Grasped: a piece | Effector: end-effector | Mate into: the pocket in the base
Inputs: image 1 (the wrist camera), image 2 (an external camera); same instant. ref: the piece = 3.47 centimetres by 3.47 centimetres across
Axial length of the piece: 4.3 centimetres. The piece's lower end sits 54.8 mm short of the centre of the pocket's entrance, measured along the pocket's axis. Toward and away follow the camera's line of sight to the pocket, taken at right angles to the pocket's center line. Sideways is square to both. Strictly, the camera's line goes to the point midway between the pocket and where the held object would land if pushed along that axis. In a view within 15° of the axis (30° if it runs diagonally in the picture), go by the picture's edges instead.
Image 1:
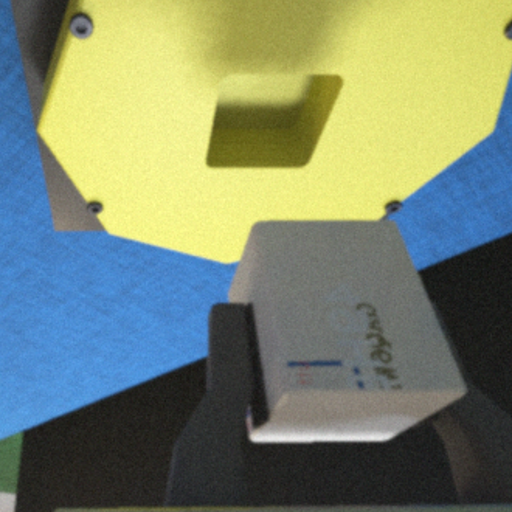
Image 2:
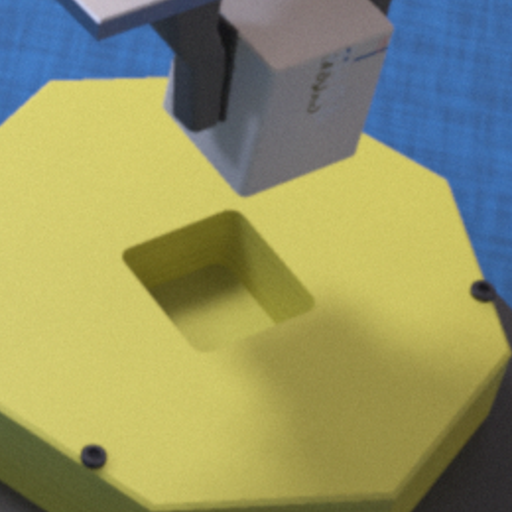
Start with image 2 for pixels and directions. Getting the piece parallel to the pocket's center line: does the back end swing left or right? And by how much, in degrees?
left, 0.1°
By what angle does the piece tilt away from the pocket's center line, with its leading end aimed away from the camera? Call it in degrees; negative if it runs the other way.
0.1
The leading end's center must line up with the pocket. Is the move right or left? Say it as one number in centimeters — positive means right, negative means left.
-0.03
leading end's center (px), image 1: (303, 260)
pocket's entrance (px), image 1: (268, 126)
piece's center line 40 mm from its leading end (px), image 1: (342, 408)
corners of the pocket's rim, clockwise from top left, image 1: (221, 74), (347, 74), (307, 168), (203, 168)
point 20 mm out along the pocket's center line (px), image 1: (279, 168)
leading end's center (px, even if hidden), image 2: (258, 130)
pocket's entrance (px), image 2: (218, 279)
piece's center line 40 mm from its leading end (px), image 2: (290, 10)
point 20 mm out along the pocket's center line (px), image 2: (231, 226)
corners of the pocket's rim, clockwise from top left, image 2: (116, 252), (235, 205), (321, 305), (199, 356)
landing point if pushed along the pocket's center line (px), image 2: (219, 278)
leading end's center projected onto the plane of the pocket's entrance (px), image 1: (267, 126)
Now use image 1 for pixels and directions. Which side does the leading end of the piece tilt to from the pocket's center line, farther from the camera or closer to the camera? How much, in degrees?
farther, 0.2°
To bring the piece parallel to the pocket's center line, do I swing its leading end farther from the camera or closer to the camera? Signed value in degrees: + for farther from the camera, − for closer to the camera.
-0.2
